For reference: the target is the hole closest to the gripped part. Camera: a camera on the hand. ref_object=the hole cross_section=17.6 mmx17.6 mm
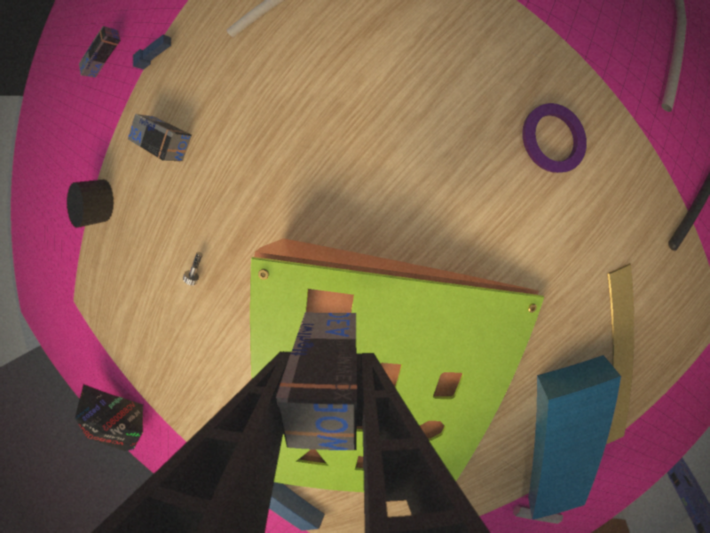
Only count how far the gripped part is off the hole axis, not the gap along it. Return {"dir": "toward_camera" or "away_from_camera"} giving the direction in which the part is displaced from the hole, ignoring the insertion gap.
{"dir": "toward_camera"}
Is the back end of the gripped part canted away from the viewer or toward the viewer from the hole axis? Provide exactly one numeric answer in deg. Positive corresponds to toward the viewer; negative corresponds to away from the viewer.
0
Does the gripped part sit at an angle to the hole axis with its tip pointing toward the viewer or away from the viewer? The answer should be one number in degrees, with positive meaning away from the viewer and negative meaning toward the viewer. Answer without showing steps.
0
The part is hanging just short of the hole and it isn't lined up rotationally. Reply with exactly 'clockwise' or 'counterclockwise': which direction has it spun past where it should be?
counterclockwise
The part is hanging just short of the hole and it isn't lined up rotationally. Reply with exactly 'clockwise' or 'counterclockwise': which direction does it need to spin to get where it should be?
clockwise
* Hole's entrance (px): [328, 312]
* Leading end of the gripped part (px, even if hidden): [331, 334]
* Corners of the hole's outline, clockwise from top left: [307, 288], [354, 294], [348, 335], [304, 329]
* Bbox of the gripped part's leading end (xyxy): [307, 313, 354, 353]
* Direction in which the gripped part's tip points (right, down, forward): [0.00, -0.29, 0.96]
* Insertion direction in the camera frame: [0.00, -0.29, 0.96]
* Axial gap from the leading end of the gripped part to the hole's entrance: 20.2 mm
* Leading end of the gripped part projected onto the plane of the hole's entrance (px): [335, 307]
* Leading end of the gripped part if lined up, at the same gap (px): [323, 339]
